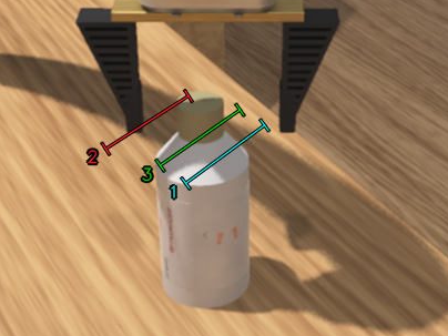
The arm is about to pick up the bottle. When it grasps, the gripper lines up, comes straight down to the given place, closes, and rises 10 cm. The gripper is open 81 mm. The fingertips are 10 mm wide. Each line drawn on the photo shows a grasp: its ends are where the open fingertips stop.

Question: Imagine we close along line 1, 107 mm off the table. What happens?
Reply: It slips out as the fingers close.
